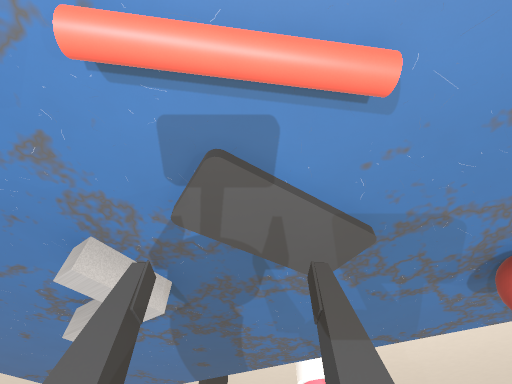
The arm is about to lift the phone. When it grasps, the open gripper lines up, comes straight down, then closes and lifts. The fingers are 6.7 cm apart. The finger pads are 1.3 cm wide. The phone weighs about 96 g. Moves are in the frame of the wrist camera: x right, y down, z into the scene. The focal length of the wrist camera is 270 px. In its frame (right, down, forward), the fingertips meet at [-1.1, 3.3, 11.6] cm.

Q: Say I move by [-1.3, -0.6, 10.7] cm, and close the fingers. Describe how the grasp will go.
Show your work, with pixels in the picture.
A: Open fingertips: [186, 224] and [267, 224]
Their height above the table: 0.6 cm
Way in: a finger hits the phone at [268, 232].
Answer: A finger hits the phone on the way in.
